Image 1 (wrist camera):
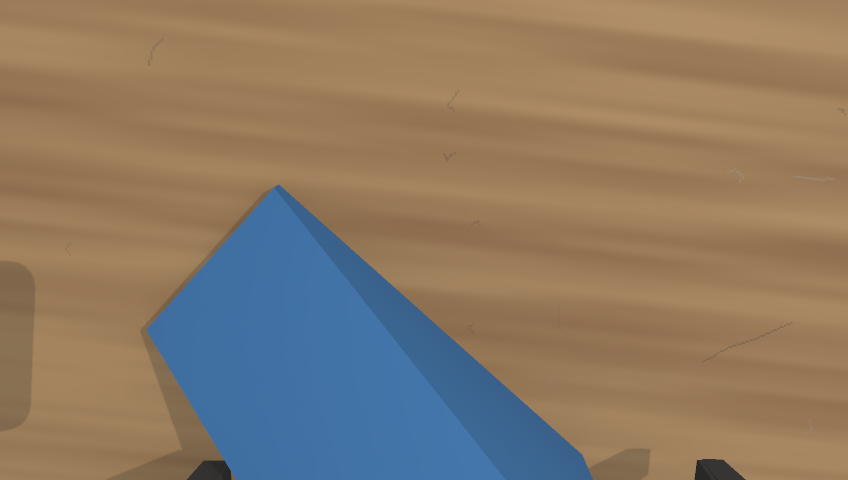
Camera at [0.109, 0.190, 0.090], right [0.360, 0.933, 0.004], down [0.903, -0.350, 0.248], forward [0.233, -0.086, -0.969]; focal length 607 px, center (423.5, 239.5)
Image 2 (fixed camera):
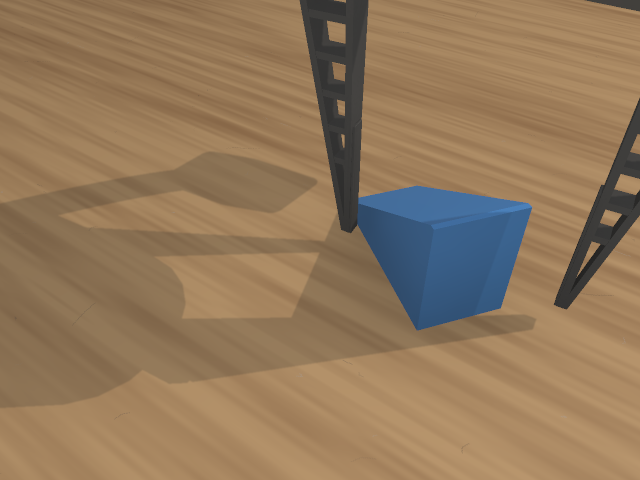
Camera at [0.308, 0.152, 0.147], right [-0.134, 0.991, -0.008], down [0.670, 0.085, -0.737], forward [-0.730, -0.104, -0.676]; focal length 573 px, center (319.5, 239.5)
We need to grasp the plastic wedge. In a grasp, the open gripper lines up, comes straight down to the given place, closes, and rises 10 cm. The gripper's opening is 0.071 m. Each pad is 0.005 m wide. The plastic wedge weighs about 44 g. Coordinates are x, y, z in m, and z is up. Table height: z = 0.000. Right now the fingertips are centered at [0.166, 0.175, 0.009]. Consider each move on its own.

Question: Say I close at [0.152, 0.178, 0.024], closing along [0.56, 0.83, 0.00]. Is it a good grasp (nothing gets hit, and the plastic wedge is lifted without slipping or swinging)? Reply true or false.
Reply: false

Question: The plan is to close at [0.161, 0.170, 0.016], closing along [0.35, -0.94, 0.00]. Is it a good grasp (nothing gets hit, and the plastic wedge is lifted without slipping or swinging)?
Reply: Yes

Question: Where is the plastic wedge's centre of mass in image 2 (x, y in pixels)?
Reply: [433, 239]

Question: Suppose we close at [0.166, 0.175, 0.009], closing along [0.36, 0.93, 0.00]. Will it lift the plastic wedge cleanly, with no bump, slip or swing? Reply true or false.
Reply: true

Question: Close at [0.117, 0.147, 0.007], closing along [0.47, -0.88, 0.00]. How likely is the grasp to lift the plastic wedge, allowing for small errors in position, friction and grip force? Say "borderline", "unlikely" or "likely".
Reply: unlikely

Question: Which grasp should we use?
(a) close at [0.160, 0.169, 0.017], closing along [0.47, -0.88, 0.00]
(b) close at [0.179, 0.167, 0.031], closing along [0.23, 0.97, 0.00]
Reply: (a)

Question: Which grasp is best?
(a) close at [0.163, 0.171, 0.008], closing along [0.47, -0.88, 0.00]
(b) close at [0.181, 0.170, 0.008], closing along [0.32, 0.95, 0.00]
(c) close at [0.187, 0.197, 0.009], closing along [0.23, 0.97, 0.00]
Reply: (a)

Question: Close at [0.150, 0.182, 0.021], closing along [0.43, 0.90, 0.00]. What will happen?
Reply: It slips out of the fingers as they lift.

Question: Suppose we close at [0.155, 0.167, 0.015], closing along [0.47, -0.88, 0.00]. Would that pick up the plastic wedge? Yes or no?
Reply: Yes

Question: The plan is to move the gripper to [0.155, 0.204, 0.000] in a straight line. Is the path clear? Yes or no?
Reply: No

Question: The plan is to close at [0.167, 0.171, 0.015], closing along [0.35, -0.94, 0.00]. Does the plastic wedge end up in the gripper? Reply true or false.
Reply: true
